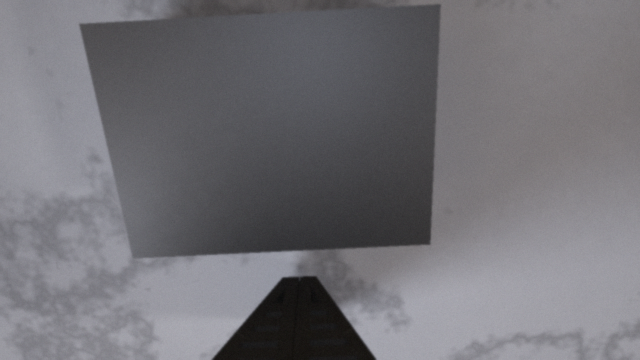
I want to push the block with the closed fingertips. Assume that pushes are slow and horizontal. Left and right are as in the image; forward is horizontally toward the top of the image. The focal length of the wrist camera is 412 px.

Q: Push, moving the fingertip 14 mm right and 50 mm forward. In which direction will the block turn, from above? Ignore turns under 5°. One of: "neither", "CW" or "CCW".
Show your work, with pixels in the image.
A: The push goes from [301, 303] to [356, 131].
In the image, it goes mostly up.
The center of mass is at [278, 126]. Projected to the push's height, it's at [282, 117].
The push's line passes right of the center of mass.
Pushing up, right of the center of mass, turns it counterclockwise.
Answer: CCW
